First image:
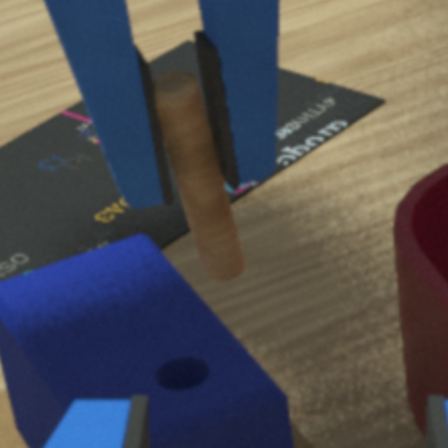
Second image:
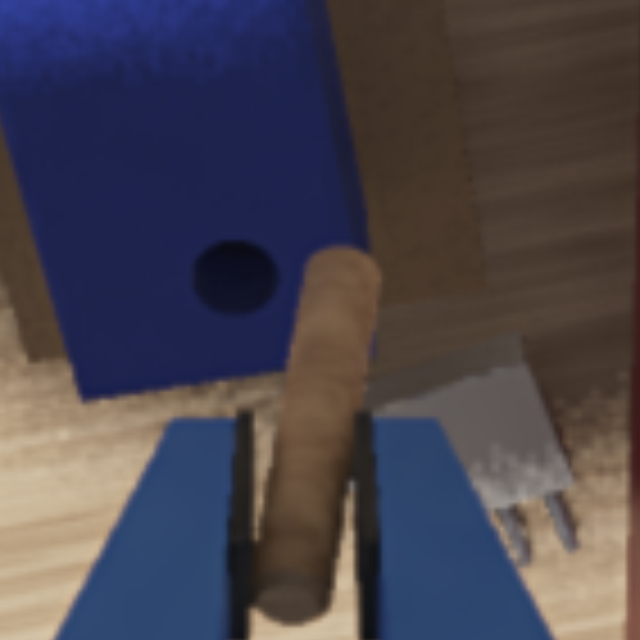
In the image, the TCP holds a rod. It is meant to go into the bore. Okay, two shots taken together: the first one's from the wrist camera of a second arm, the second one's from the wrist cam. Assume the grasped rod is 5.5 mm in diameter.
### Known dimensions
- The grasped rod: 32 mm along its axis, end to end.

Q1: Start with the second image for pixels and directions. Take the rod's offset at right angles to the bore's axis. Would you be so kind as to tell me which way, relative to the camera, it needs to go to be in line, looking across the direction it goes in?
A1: Away from the camera

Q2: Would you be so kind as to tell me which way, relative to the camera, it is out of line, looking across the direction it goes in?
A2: Toward the camera

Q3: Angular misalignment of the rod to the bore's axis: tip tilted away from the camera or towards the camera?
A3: Towards

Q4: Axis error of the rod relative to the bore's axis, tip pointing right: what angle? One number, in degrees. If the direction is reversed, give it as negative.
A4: 7

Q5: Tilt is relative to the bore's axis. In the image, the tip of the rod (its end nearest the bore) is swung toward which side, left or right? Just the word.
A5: right

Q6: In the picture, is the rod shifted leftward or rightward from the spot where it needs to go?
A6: It's shifted rightward.
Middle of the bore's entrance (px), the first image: (182, 373)
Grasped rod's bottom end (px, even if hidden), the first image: (225, 270)
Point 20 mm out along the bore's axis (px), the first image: (159, 239)
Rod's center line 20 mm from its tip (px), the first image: (193, 156)
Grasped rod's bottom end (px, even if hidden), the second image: (344, 268)
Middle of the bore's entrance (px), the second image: (235, 278)
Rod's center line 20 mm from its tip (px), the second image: (311, 467)
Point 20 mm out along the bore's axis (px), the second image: (227, 417)
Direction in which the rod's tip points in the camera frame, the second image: [0.13, -0.69, 0.72]
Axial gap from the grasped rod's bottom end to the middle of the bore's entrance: 10 mm
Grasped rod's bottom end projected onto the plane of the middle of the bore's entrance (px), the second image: (342, 207)
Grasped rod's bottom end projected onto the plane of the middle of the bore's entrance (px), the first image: (234, 331)
